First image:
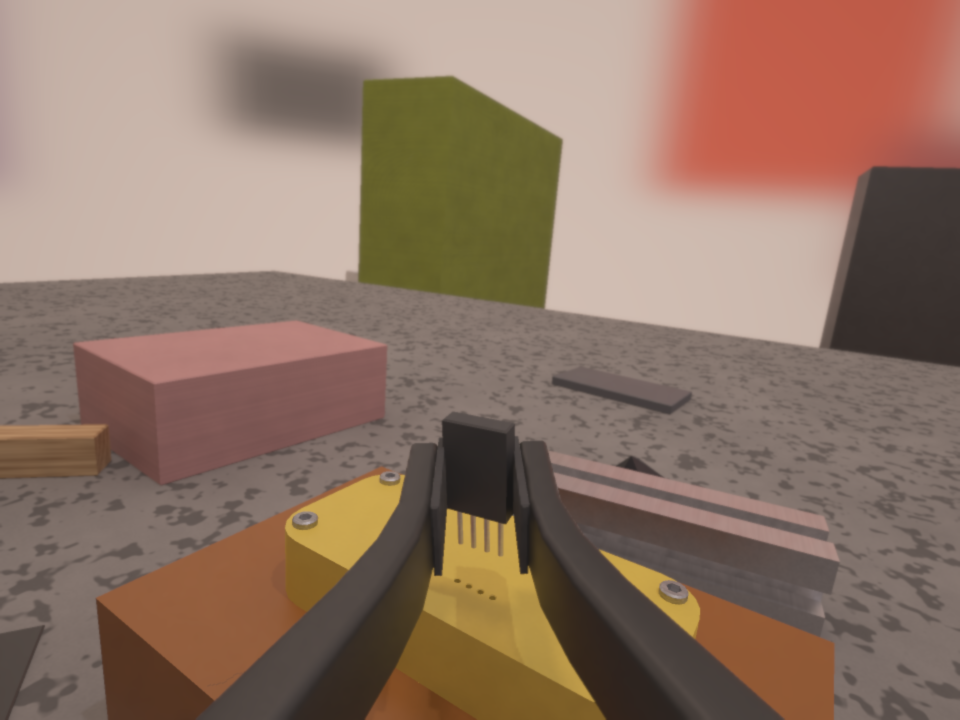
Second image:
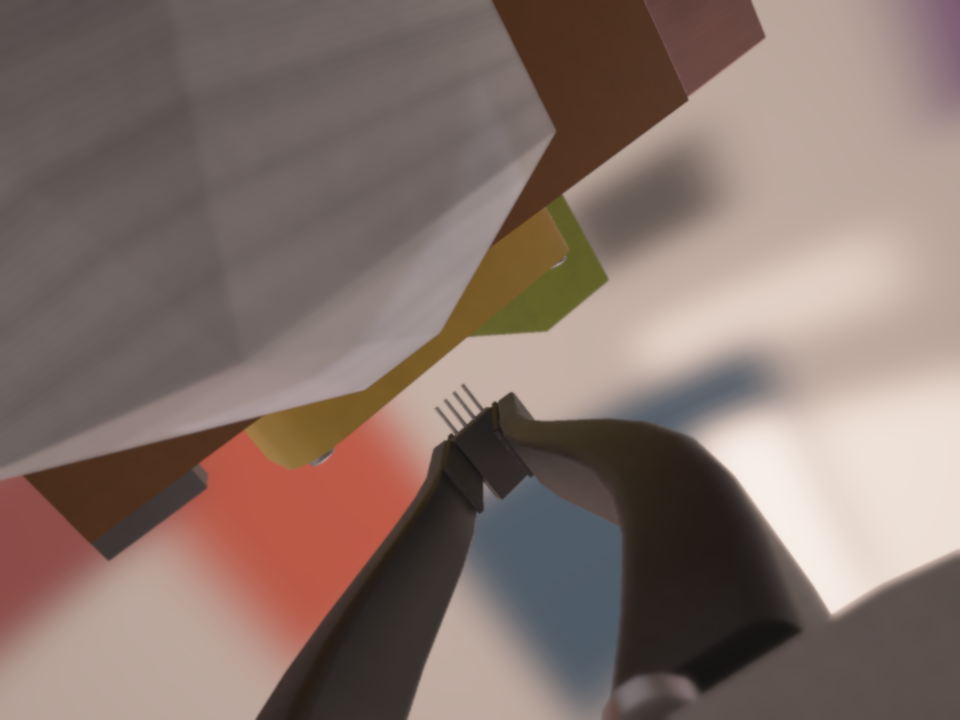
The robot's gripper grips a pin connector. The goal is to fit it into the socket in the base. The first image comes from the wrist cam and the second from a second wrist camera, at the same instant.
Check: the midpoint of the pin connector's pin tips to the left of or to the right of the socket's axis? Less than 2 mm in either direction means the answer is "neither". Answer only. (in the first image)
neither
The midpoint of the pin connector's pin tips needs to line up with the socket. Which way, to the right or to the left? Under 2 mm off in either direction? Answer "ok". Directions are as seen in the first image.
ok
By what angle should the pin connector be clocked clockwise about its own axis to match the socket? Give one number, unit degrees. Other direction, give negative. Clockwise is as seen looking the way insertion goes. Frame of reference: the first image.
+8
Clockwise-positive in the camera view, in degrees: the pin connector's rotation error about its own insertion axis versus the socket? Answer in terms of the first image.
-8°
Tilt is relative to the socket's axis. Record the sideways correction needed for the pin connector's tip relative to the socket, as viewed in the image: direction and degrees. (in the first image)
Left, 5°
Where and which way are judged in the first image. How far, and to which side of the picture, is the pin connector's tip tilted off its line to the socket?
5° to the right
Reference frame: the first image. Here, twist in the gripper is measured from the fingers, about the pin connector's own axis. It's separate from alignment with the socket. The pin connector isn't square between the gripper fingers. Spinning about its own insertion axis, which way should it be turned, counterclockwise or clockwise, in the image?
counterclockwise
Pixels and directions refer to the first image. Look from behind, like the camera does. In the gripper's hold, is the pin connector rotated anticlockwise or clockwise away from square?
It's rotated clockwise by 26 degrees.
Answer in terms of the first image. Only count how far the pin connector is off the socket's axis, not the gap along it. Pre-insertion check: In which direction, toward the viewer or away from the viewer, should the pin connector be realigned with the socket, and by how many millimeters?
Away from the viewer, 2 mm
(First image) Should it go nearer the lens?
No
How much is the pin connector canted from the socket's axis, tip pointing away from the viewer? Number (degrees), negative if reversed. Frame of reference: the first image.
+7
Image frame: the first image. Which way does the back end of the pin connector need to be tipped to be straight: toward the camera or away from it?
The back end needs to be tipped away from the camera.
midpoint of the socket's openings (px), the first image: (474, 588)
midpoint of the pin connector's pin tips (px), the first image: (480, 548)
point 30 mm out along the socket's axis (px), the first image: (488, 433)
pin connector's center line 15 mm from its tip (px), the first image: (478, 473)
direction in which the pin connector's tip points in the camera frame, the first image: [0.02, 0.94, 0.34]
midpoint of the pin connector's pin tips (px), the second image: (449, 395)
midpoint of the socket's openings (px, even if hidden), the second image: (425, 356)
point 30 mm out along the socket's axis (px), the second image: (498, 463)
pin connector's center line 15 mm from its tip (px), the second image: (491, 449)
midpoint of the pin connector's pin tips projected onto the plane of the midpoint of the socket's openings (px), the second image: (424, 359)
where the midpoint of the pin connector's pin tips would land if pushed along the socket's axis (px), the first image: (476, 596)
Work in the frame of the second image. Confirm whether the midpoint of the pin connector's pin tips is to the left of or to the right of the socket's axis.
left
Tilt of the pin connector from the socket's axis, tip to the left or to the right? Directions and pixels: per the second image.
left
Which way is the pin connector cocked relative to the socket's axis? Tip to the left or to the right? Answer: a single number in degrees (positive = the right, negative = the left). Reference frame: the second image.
-4
